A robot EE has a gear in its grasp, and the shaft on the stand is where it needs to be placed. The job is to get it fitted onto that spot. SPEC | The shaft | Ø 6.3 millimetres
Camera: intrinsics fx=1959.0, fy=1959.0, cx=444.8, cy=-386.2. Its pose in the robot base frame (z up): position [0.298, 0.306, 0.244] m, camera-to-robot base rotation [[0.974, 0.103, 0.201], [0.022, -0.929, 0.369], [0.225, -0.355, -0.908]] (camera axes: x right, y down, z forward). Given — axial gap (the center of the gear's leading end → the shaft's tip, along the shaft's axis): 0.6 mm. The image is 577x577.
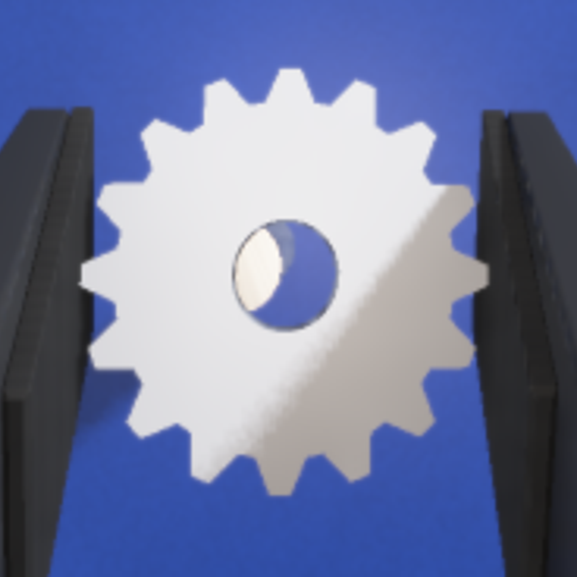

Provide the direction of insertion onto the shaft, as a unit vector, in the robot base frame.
[0.17, 0.09, -0.98]
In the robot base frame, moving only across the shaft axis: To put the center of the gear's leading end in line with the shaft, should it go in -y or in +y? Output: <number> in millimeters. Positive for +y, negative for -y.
0.4
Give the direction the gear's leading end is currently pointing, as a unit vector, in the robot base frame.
[0.15, 0.06, -0.99]
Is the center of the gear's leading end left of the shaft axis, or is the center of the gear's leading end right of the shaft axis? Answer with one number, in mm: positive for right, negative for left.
3.5
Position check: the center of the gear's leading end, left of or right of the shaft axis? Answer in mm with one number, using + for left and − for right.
-3.5
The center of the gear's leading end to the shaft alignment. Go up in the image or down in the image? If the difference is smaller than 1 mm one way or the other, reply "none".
none
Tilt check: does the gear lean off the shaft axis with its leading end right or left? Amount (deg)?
Left, 1 deg
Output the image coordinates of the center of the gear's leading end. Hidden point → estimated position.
(285, 274)
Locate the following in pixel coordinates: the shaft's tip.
(235, 266)
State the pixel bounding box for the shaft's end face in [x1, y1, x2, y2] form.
[190, 219, 280, 314]
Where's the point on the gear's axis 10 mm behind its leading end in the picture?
(285, 275)
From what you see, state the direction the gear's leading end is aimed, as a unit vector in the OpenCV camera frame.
[-0.08, 0.31, 0.95]
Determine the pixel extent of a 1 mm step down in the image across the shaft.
15.1
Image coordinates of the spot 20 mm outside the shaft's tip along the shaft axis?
(219, 277)
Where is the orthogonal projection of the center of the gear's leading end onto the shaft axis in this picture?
(235, 266)
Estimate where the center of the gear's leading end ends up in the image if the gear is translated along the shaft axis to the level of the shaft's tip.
(285, 273)
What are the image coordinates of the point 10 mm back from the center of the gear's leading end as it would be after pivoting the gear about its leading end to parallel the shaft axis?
(281, 280)
